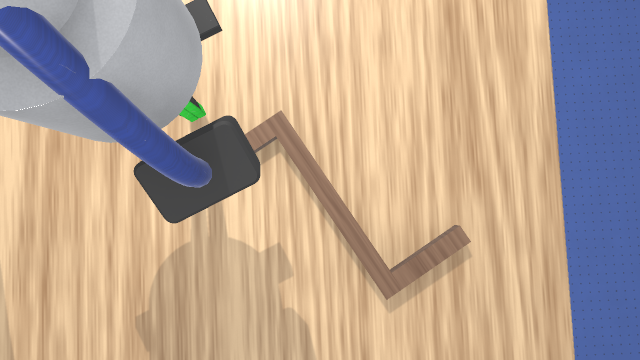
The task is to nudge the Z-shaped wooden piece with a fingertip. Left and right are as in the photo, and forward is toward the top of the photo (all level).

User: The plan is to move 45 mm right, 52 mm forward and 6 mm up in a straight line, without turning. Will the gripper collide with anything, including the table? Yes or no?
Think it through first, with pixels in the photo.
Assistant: Path of the gripper's tip: [196, 113] to [253, 44]
Height above the table: 5 mm to 12 mm
Nothing is in the way.
Answer: No
